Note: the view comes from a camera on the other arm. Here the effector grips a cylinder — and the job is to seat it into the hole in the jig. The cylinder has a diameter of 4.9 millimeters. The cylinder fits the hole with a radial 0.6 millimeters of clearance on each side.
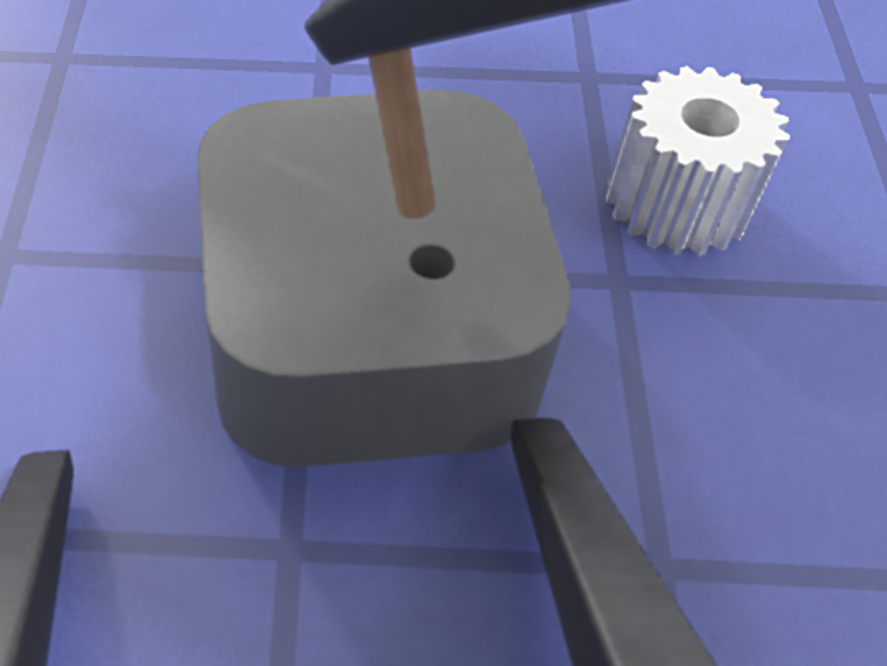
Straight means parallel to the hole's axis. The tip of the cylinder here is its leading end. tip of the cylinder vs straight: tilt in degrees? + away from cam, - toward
-5°

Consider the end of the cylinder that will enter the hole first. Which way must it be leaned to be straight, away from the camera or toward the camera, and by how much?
Away from the camera, 5°

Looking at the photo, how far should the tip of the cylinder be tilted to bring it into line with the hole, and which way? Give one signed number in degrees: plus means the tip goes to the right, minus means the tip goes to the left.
-13°

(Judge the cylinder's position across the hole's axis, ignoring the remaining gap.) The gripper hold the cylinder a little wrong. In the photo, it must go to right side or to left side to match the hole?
Right side

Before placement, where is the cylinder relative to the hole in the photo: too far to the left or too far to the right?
It's too far to the left.

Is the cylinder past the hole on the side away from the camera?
Yes
